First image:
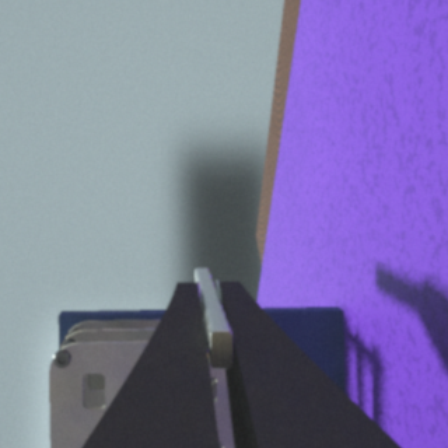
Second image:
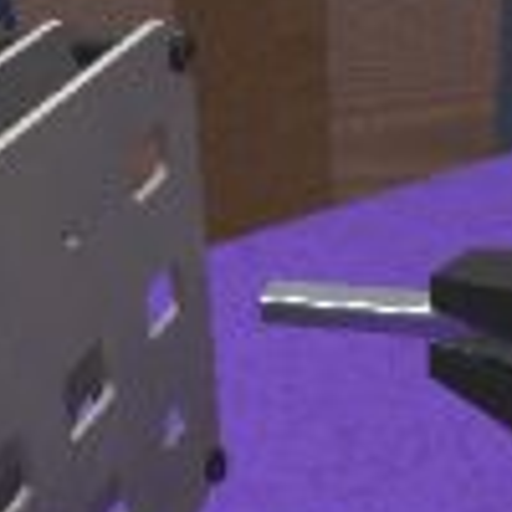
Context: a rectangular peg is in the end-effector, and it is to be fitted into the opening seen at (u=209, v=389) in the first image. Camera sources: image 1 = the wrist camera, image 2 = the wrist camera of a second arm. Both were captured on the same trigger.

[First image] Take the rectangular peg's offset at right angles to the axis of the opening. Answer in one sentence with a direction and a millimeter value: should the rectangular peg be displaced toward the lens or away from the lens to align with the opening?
It should be displaced 43.0 mm away from the lens.
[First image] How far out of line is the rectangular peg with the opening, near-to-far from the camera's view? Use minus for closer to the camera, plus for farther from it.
-43.0 mm
